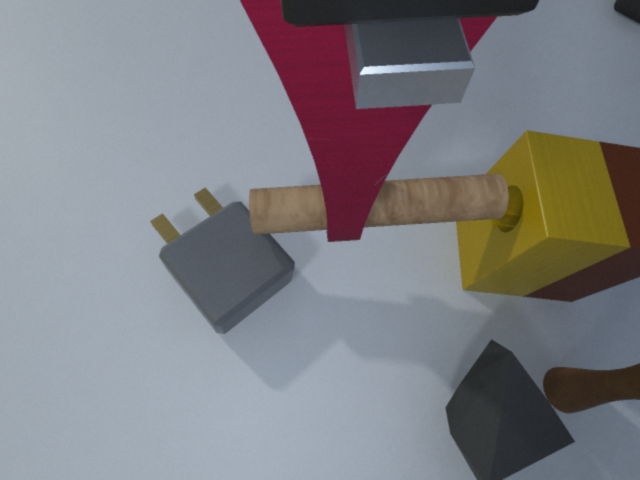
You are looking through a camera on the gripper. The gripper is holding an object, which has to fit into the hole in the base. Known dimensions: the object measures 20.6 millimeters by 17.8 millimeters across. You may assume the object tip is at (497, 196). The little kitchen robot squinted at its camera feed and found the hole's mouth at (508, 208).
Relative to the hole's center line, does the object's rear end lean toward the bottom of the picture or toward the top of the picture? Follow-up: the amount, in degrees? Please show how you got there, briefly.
Leading end at (497, 196)
50 mm back along its center line: (371, 204)
If it were straight, that would be at (373, 179)
The difference has a component of 25.0 px toward the bottom of the picture
At about 2.61 px/mm, that's 25.0 / 2.61 = 9.6 mm
Its rear end leans asin(9.6 / 50) = 11° that way, so its leading end points toward the top of the picture
Answer: 11 deg down

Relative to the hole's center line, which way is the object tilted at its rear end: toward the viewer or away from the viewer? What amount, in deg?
3 deg away

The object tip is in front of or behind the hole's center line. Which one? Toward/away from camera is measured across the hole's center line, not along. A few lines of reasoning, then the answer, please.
Leading end at (497, 196), hole at (508, 208)
Gap along the axis ≈ 8.0 mm
Pushed straight in, it lands at (515, 198)
Its miss has a component of 5.4 px toward the viewer
Scale that way ≈ 1.42 px/mm
Offset = 5.4 / 1.42 = 3.8 mm
Answer: In front

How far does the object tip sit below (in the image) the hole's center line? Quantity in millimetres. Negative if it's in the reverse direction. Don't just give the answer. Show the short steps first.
Leading end at (497, 196), hole at (508, 208)
Gap along the axis ≈ 8.0 mm
Pushed straight in, it lands at (515, 198)
Its miss has a component of 10.9 px toward the top of the picture
Scale that way ≈ 2.52 px/mm
Offset = 10.9 / 2.52 = 4.3 mm
Answer: -4.3

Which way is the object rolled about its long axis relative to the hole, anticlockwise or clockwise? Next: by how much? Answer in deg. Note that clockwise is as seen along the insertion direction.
1 deg anticlockwise

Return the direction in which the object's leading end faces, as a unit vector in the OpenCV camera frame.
[1.00, -0.07, 0.02]

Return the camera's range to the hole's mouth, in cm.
17.9 cm

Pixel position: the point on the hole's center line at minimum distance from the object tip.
(490, 206)
